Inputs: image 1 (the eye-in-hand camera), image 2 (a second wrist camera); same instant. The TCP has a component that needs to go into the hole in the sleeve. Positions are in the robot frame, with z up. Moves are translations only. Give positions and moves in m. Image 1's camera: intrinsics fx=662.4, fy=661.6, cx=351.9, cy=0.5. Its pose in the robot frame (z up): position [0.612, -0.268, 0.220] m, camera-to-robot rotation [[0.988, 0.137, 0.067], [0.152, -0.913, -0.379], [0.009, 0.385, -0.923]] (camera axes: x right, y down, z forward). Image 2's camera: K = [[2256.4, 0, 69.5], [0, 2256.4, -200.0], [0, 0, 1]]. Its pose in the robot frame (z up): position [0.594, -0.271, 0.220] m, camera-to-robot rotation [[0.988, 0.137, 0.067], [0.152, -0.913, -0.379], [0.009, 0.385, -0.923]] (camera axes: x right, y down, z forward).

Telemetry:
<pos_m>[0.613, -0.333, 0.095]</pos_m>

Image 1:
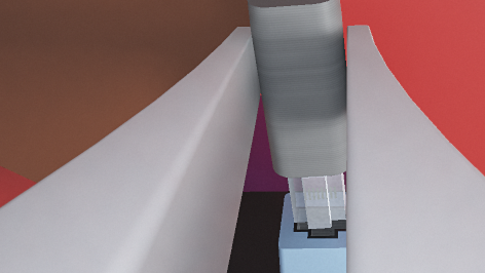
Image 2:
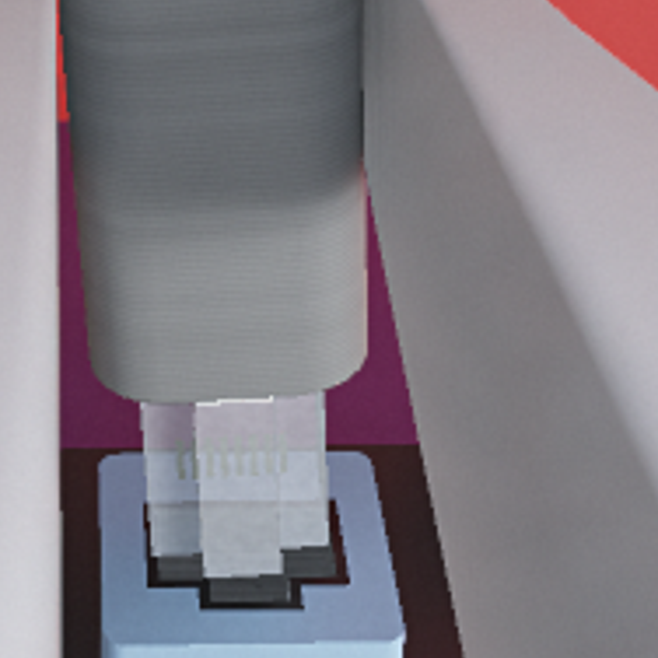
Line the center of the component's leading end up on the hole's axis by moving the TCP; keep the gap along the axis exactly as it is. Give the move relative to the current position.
[0.001, 0.000, 0.000]

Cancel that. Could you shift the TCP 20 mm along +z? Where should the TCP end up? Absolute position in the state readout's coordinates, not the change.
[0.613, -0.333, 0.115]
